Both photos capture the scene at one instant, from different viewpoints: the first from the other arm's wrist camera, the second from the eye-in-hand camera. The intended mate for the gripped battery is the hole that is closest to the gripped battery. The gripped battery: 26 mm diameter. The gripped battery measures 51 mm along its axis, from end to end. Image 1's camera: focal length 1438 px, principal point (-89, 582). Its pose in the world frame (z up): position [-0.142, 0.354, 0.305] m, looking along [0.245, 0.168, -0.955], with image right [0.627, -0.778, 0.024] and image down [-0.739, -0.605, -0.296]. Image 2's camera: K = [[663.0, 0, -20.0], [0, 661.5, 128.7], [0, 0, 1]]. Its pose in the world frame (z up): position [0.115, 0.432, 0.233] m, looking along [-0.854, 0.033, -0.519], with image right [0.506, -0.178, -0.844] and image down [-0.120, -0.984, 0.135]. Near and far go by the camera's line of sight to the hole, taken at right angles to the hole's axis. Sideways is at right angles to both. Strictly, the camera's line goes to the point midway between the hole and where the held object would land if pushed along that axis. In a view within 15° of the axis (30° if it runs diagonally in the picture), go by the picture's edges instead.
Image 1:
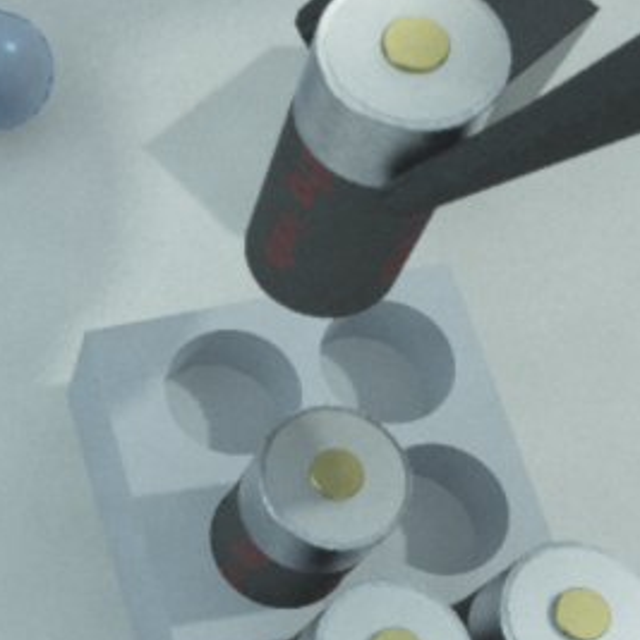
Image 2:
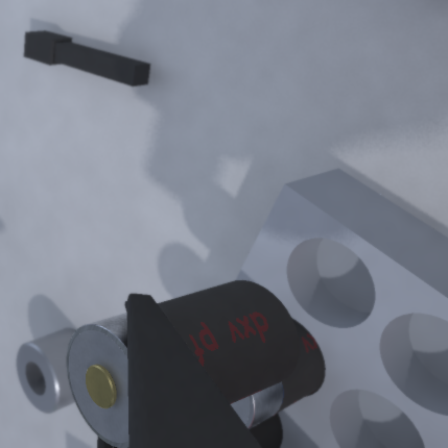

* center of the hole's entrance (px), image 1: (233, 391)
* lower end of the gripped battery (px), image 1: (322, 251)
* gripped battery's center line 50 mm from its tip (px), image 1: (413, 47)
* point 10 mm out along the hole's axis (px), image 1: (246, 369)
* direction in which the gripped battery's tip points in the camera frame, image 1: [0.02, 0.33, 0.94]
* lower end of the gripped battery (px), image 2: (253, 331)
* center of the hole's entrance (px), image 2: (328, 282)
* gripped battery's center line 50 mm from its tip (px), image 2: (102, 385)
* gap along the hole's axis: 44.7 mm
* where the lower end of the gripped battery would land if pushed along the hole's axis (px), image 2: (350, 285)
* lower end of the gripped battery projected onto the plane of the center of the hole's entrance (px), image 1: (254, 368)
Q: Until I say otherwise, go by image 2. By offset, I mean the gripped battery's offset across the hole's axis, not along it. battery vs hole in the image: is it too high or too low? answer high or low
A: low
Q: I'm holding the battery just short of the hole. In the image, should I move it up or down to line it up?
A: up
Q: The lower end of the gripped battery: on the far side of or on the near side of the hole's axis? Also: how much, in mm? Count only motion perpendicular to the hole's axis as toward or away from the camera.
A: near side, 5.8 mm
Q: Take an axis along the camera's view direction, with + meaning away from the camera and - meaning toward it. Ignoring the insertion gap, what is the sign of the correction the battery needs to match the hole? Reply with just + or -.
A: +
